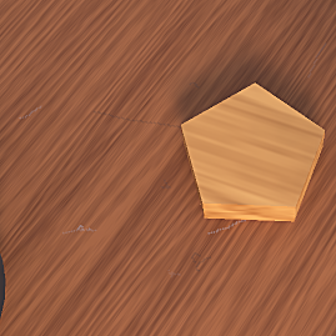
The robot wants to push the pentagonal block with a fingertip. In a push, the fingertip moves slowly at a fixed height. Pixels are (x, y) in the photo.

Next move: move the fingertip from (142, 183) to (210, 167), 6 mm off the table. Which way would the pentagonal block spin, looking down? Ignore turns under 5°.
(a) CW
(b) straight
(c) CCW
b
